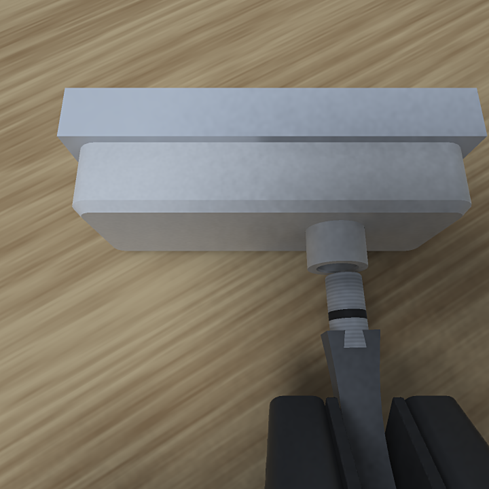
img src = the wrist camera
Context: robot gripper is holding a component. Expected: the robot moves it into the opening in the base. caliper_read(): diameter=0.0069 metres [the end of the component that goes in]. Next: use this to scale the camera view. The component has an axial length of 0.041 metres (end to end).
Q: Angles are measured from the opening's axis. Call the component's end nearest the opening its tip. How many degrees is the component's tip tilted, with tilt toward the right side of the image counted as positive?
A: -2°
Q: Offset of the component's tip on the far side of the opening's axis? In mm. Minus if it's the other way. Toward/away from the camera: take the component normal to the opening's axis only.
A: 1.8
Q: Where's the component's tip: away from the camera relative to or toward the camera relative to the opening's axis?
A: Away
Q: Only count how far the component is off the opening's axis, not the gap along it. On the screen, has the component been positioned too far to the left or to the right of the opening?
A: It has been positioned too far to the right.
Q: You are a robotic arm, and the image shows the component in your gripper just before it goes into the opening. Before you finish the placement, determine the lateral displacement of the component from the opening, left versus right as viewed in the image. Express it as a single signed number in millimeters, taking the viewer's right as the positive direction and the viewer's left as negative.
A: +0.9 mm
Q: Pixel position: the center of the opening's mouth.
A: x=337, y=268
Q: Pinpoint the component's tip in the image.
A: x=342, y=276
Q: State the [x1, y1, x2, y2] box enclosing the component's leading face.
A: [324, 271, 361, 280]
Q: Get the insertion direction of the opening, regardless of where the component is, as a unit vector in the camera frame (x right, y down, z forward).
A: [0.00, -0.95, 0.31]
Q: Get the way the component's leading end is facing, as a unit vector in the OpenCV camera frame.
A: [-0.02, -0.94, 0.34]
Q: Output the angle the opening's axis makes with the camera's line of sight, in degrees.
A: 76°
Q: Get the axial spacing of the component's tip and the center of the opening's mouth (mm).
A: 1.2 mm
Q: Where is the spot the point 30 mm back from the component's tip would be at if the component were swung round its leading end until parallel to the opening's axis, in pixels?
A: x=356, y=448
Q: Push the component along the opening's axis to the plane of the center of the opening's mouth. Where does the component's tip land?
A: x=342, y=270
